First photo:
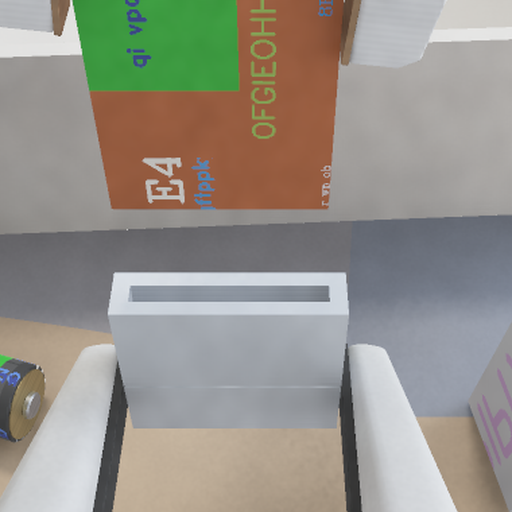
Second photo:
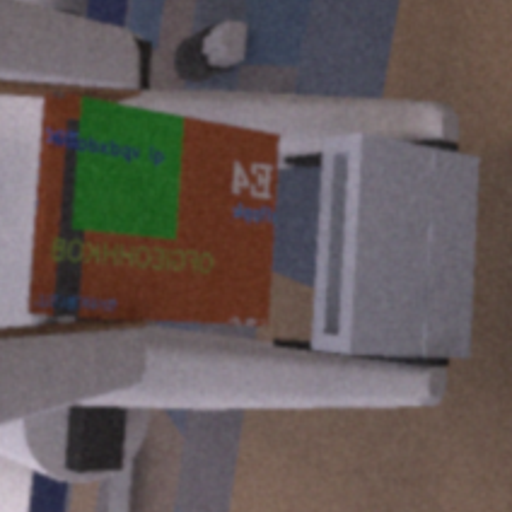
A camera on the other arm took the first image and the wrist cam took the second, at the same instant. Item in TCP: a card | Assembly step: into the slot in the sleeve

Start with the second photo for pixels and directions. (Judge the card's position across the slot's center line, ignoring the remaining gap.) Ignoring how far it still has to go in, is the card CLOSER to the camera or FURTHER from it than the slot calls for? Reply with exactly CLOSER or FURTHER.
CLOSER
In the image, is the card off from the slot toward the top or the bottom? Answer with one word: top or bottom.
top
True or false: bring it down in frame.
True
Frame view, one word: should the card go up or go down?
down
